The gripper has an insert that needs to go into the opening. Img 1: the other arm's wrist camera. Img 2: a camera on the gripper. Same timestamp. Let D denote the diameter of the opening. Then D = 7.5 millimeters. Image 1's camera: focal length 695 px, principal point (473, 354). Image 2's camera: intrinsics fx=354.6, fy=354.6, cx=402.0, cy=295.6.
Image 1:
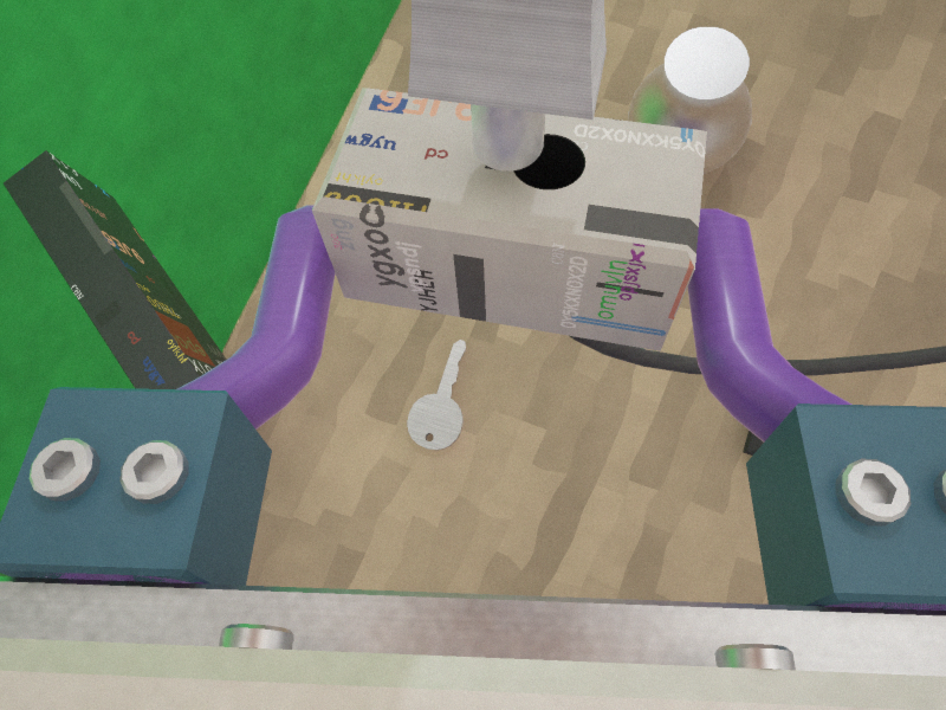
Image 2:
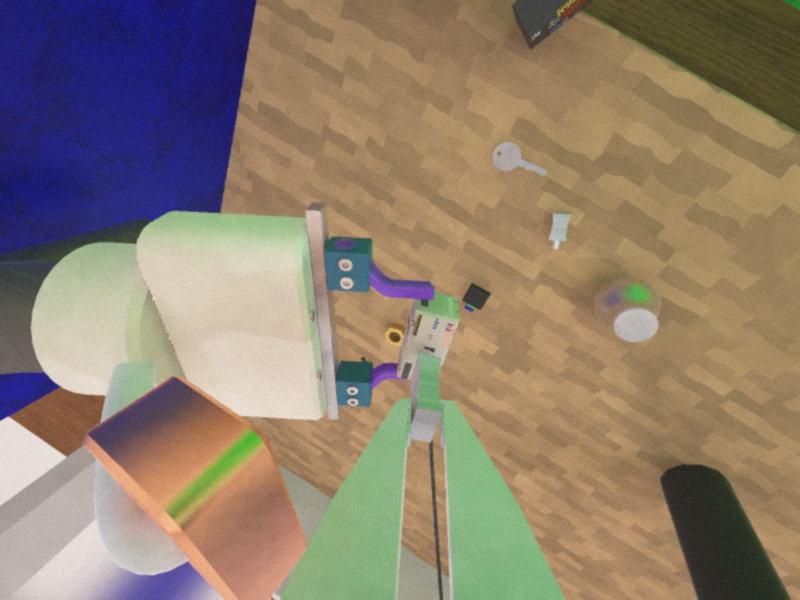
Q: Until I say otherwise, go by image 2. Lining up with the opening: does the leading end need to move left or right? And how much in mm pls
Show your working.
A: Leading end at (425, 355), opening at (425, 358)
Gap along the axis ≈ 2.8 mm
Pushed straight in, it lands at (425, 350)
Its miss has a component of 0.9 px left
Scale that way ≈ 2.32 px/mm
Offset = 0.9 / 2.32 = 0.4 mm
Answer: 0.4 mm right
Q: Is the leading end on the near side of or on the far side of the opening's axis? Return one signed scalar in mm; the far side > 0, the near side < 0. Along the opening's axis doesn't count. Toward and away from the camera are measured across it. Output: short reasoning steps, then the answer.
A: Image 2: leading end at (425, 355), opening at (425, 358)
Image 1: leading end at (507, 145), opening at (548, 161)
Let g be the gap along the axis, d the offset away from image 2's camera, and s the offset to the right in image 2
s ≈ -0.4 mm
In image 2 it looks -1.2 mm out along the axis: 0.67 g + 0.74 d = -1.2
In image 1 it looks -4.1 mm across the axis (right is positive): 0.99 d - 0.13 s = -4.1
Solving: g = 2.8 mm, d = -4.2 mm
Answer: -4.2
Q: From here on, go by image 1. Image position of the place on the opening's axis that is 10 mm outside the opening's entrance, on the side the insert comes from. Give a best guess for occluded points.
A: (554, 82)
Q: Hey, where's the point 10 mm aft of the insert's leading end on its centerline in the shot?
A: (508, 61)
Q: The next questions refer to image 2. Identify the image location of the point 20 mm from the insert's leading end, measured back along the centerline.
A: (424, 391)
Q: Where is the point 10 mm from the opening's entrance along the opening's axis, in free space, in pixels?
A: (425, 374)
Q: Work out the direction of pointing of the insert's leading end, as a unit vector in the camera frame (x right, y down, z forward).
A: [0.06, -0.54, 0.84]
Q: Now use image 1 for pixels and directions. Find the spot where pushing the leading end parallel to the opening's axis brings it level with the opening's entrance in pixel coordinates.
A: (507, 165)
